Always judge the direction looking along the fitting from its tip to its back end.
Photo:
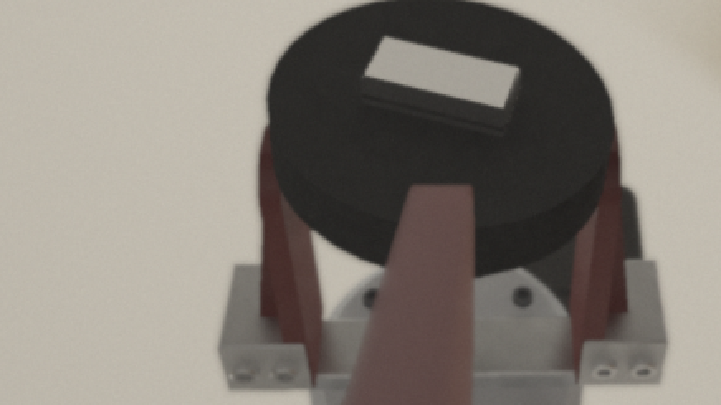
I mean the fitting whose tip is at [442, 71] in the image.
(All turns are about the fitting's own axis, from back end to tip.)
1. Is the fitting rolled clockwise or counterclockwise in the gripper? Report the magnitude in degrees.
16.2 degrees clockwise
